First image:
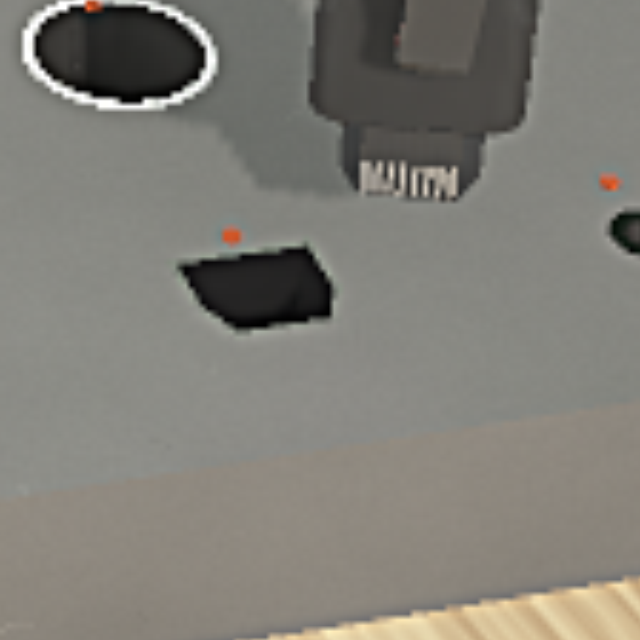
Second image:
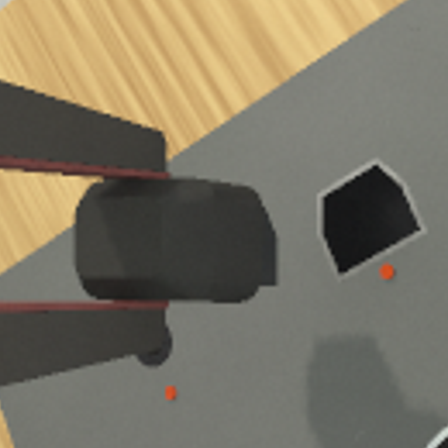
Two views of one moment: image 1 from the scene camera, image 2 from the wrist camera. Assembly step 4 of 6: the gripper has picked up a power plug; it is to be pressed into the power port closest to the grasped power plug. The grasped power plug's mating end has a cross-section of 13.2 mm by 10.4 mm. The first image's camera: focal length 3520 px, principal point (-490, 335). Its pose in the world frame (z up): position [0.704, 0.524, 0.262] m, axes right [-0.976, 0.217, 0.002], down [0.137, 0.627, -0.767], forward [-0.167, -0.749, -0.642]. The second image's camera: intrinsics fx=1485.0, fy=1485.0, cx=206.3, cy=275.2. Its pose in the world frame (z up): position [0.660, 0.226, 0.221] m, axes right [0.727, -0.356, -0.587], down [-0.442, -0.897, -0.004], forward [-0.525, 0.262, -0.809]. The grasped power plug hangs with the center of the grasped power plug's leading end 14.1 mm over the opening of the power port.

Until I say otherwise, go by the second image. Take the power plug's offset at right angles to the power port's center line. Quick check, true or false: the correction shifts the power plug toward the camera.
True
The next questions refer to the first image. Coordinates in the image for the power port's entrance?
(263, 289)
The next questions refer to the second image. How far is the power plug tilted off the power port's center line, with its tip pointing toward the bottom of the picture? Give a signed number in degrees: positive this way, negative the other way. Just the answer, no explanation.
1
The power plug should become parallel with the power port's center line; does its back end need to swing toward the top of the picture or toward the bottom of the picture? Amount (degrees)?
down, 1 degree
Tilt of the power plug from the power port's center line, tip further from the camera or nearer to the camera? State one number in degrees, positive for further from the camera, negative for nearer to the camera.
4
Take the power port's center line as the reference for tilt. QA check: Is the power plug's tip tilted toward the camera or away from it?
The tip is tilted 4° away from the camera.
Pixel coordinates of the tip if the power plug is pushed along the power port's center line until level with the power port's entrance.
(292, 248)
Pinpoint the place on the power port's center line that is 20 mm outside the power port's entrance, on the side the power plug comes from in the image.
(284, 210)
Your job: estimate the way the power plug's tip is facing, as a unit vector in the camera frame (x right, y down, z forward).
[0.52, 0.02, 0.85]
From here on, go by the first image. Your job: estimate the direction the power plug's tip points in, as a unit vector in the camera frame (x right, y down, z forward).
[0.08, 0.76, 0.64]
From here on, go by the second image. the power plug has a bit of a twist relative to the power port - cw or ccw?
cw
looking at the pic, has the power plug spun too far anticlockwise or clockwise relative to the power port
clockwise
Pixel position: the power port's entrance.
(364, 216)
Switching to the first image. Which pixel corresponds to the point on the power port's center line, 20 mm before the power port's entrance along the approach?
(292, 124)
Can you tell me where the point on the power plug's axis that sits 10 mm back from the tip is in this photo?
(418, 80)
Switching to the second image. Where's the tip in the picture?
(235, 246)
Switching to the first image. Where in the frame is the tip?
(409, 166)
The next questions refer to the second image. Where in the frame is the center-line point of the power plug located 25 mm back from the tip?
(128, 238)
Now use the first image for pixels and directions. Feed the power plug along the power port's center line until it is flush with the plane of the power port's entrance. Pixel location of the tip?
(386, 281)
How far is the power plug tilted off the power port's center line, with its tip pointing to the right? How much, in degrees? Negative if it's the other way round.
4
